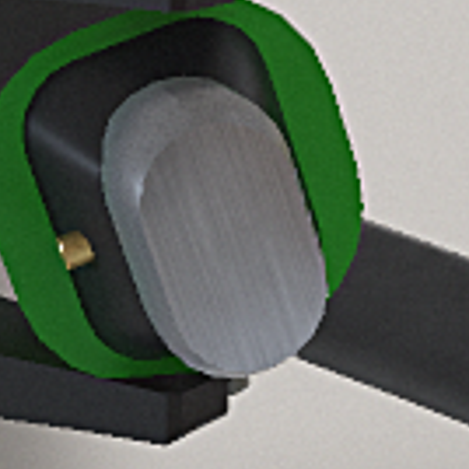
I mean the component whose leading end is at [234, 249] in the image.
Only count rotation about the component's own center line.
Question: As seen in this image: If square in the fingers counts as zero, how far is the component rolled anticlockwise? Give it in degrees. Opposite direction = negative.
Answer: 19
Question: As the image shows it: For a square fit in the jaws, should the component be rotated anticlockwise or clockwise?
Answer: clockwise
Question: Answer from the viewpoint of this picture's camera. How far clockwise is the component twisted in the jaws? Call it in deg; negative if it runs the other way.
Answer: -19
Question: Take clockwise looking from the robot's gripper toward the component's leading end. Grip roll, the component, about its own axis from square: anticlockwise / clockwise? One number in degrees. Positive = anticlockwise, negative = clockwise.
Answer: -19
